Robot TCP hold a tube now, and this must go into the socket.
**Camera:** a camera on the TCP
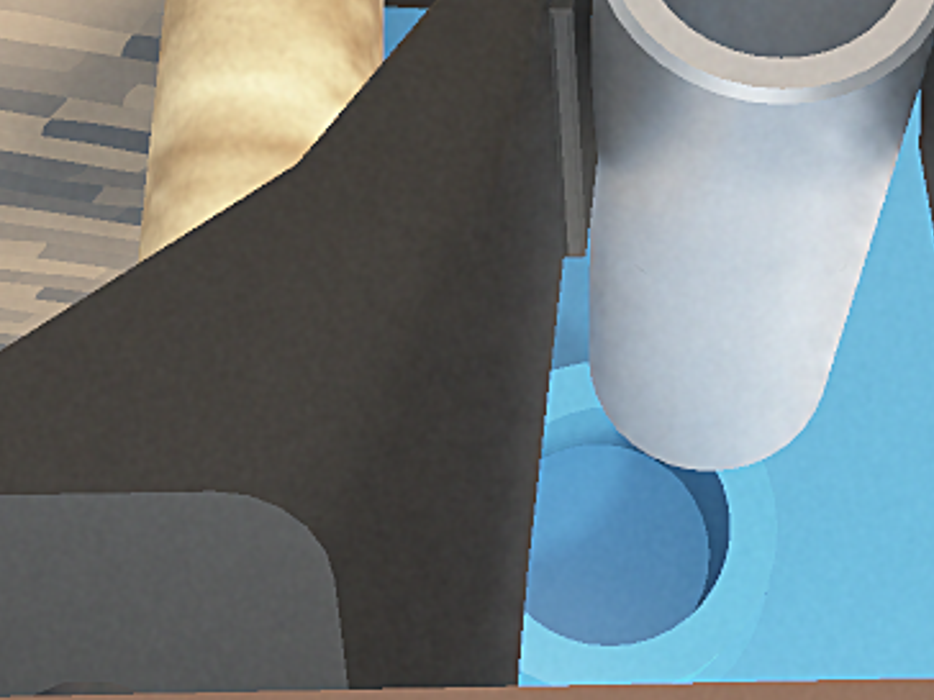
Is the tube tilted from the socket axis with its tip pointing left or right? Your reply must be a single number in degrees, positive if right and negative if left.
3
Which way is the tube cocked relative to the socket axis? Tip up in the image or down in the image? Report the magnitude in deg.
6° down
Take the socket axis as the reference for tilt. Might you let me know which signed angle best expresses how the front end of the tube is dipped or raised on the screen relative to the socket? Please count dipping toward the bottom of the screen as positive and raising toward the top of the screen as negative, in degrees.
+6°
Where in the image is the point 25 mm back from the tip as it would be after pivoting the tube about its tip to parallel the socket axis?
[746, 276]
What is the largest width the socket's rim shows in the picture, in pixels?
242
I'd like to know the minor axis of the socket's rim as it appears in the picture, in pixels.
237
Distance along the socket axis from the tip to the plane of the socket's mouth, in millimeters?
Hard to tell from nearly end-on: about 11 to 33 mm. A side view would help.
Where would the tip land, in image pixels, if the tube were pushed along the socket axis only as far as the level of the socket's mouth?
[681, 413]
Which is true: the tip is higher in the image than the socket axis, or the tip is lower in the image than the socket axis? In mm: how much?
10.8 mm higher
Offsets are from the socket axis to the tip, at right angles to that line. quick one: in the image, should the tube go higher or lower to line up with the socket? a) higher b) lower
b
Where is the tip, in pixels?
[708, 356]
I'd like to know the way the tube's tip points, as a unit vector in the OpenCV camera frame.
[-0.10, 0.36, 0.93]
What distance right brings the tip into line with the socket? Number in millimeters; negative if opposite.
-6.5
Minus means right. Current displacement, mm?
-6.5 mm
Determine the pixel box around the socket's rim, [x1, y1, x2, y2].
[489, 407, 729, 644]
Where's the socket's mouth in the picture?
[610, 524]
